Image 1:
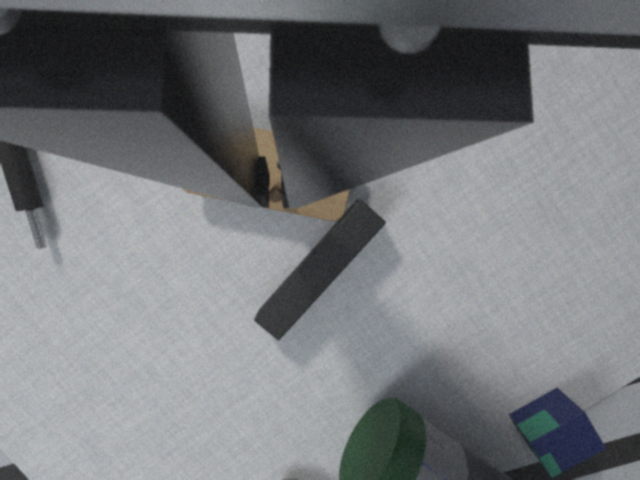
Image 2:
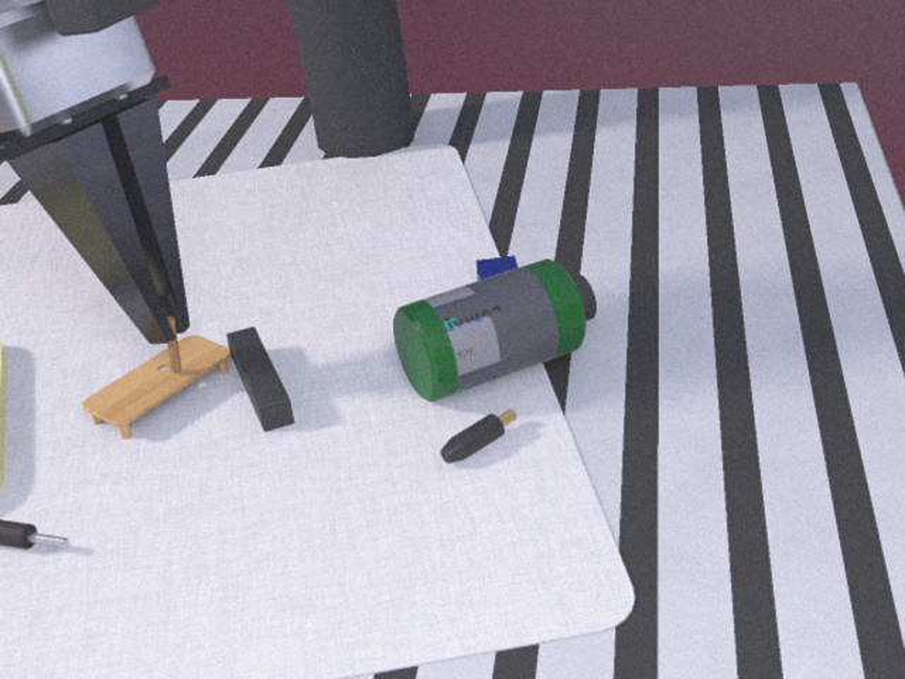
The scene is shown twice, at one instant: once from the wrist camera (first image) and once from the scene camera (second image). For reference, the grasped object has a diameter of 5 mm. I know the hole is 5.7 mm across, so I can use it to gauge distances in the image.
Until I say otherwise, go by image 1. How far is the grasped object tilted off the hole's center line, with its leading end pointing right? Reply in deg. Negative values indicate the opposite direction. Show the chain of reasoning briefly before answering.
Leading end at (278, 188)
20 mm back along its center line: (276, 193)
If it were straight, that would be at (272, 189)
The difference has a component of 3.5 px right
At about 2.74 px/mm, that's 3.5 / 2.74 = 1.3 mm
Its tail end leans asin(1.3 / 20) = 4° that way, so its leading end points left
So: -4
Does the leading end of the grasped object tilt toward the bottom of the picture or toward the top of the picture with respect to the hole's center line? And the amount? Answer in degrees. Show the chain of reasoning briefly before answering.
Leading end at (278, 188)
20 mm back along its center line: (276, 193)
If it were straight, that would be at (272, 189)
The difference has a component of 4.0 px toward the bottom of the picture
At about 2.76 px/mm, that's 4.0 / 2.76 = 1.4 mm
Its tail end leans asin(1.4 / 20) = 4° that way, so its leading end points toward the top of the picture
So: up, 4°
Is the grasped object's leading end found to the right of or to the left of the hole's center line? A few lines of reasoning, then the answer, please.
Leading end at (278, 188), hole at (283, 164)
Gap along the axis ≈ 1.6 mm
Pushed straight in, it lands at (279, 187)
Its miss has a component of 4.2 px left
Scale that way ≈ 2.4 px/mm
Offset = 4.2 / 2.4 = 1.8 mm
So: left
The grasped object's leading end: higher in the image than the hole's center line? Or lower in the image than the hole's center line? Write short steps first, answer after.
Leading end at (278, 188), hole at (283, 164)
Gap along the axis ≈ 1.6 mm
Pushed straight in, it lands at (279, 187)
Its miss has a component of 23.5 px toward the bottom of the picture
Scale that way ≈ 2.43 px/mm
Offset = 23.5 / 2.43 = 9.7 mm
So: lower
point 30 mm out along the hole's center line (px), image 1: (274, 161)
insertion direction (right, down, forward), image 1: [0.01, -0.16, 0.99]
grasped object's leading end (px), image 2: (176, 370)
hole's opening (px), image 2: (163, 367)
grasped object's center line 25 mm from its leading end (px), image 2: (170, 326)
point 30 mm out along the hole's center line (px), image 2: (149, 315)
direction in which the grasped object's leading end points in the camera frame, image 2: [-0.01, 0.85, 0.53]
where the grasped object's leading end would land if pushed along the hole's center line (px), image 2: (177, 373)
